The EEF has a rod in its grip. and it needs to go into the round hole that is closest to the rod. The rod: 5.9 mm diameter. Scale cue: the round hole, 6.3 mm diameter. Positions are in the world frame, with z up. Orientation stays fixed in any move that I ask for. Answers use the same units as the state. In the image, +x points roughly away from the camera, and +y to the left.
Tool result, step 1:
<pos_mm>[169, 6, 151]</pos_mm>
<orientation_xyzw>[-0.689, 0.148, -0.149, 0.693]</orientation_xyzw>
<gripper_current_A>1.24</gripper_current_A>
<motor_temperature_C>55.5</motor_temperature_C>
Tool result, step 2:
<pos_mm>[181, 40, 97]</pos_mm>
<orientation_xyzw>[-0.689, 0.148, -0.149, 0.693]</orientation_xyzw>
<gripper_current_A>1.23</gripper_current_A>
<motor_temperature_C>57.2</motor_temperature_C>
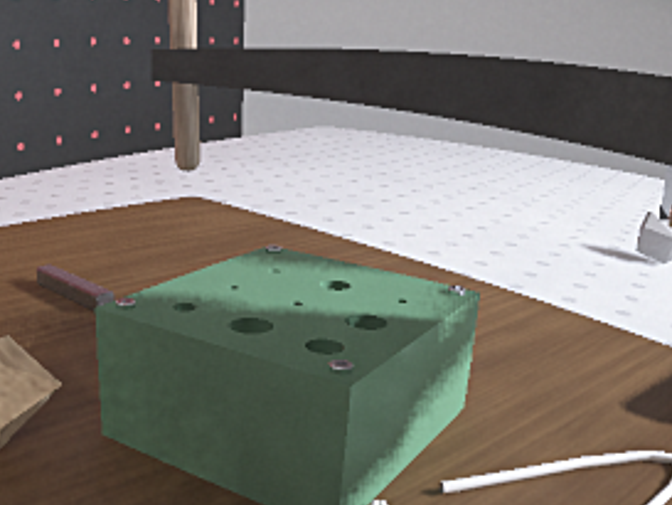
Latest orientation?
[-0.689, 0.148, -0.149, 0.693]

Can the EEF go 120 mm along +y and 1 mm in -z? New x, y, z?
[181, 160, 96]
